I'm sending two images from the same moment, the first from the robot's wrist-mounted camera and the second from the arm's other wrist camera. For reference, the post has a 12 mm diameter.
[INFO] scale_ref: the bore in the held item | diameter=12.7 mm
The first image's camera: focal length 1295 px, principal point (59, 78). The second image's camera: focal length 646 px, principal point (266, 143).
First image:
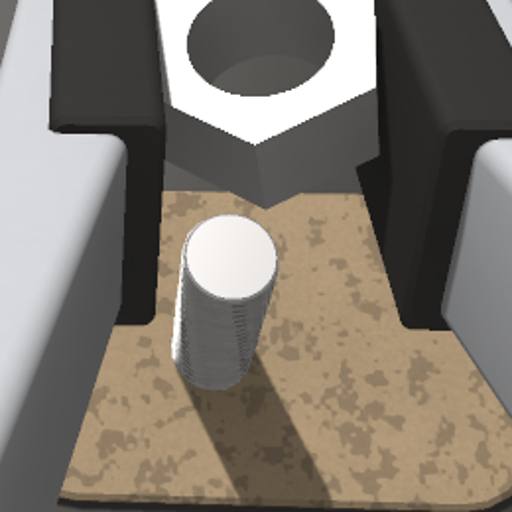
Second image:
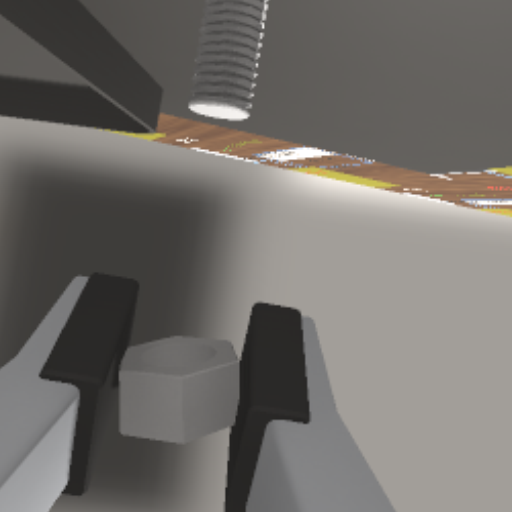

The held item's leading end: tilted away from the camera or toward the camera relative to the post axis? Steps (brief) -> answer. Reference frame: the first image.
Leading end at (270, 108)
10 mm back along its center line: (259, 39)
If it were straight, that would be at (282, 52)
The difference has a component of 9.9 px away from the camera
At about 9.95 px/mm, that's 9.9 / 9.95 = 1.0 mm
Its rear end leans asin(1.0 / 10) = 6° that way, so its leading end points toward the camera
Answer: Toward
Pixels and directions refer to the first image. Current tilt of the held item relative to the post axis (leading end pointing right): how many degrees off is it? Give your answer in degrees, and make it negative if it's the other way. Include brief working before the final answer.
Leading end at (270, 108)
10 mm back along its center line: (259, 39)
If it were straight, that would be at (282, 52)
The difference has a component of 24.5 px left
At about 11.84 px/mm, that's 24.5 / 11.84 = 2.1 mm
Its rear end leans asin(2.1 / 10) = 12° that way, so its leading end points right
Answer: 12
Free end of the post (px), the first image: (231, 256)
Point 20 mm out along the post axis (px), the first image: (245, 186)
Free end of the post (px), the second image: (218, 112)
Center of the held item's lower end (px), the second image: (178, 354)
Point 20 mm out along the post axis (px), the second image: (201, 220)
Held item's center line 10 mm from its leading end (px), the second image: (179, 413)
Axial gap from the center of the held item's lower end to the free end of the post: 42.9 mm
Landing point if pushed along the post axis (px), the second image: (218, 109)
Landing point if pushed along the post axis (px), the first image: (233, 278)
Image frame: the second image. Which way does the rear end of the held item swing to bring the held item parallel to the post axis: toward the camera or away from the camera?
Toward
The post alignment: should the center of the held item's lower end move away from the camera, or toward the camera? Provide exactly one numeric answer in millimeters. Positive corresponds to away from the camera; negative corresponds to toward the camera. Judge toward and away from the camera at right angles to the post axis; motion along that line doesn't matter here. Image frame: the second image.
2.9
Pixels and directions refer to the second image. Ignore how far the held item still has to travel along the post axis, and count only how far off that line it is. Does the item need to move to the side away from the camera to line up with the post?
Yes
